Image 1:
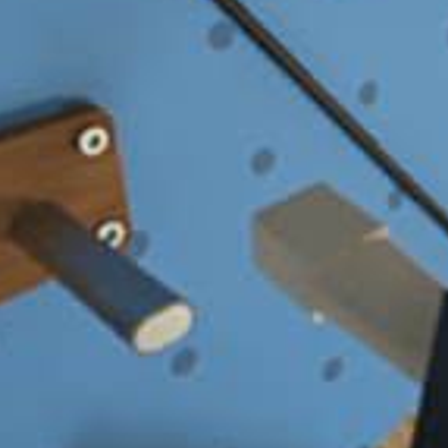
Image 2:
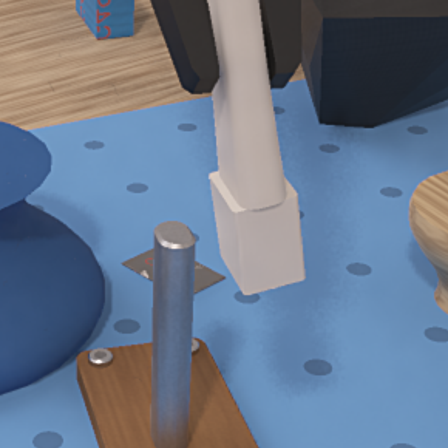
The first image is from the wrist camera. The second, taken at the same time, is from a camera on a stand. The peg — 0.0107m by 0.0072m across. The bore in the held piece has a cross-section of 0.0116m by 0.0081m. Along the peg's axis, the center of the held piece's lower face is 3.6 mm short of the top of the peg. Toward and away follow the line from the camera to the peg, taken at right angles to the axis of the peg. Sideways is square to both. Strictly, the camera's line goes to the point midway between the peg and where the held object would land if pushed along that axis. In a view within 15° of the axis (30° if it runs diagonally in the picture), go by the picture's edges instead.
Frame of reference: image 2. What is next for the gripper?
Tilt the held piece's back end 9° to the right and 4° further from the camera, pivoting on its leading end. Move the held piece 16.4 mm to the left and 18.0 mm further from the camera. Then slide it straight on.
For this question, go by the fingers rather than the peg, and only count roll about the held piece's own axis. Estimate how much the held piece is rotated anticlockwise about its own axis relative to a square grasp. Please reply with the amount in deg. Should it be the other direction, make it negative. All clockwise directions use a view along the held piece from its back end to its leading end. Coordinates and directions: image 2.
0
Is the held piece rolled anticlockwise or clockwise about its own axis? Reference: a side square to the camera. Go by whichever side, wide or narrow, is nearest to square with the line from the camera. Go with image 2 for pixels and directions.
Anticlockwise
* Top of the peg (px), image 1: (164, 328)
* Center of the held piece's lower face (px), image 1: (287, 222)
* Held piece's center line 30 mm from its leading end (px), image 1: (406, 316)
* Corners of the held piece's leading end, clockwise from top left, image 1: (249, 212), (322, 178), (321, 231), (251, 268)
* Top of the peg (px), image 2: (174, 232)
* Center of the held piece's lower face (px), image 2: (262, 267)
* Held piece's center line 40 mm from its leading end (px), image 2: (237, 60)
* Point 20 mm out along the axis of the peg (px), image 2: (177, 137)
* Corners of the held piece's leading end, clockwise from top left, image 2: (219, 255), (278, 239), (307, 280), (244, 297)
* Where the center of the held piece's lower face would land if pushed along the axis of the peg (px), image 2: (260, 284)
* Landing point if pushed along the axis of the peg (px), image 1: (275, 216)
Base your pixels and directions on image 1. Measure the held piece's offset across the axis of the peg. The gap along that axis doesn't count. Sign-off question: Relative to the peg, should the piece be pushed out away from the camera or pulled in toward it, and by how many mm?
In toward the camera, 5.6 mm
